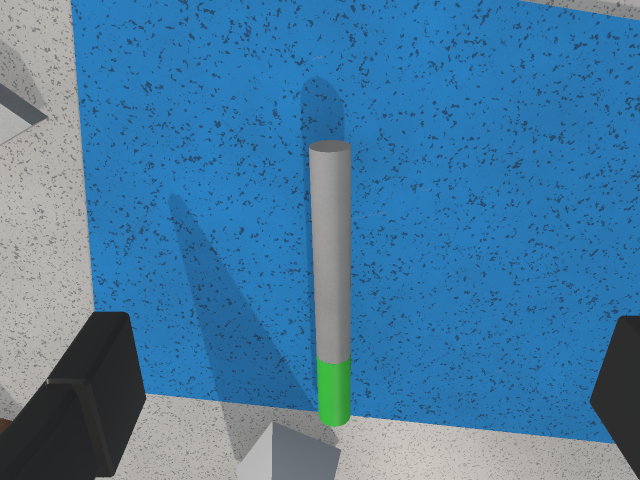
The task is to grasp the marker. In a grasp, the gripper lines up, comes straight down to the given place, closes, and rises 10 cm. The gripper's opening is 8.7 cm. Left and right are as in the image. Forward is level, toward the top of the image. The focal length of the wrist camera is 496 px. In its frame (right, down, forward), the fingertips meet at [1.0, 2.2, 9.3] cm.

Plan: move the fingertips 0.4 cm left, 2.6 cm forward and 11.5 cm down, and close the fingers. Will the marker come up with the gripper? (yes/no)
no

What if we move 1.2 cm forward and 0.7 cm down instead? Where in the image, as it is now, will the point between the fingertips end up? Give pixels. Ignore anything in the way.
[370, 282]

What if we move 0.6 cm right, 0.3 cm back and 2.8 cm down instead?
[382, 289]

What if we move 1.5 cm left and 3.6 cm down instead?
[299, 262]

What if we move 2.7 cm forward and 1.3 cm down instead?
[370, 201]

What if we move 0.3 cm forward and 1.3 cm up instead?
[378, 399]

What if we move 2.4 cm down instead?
[362, 290]
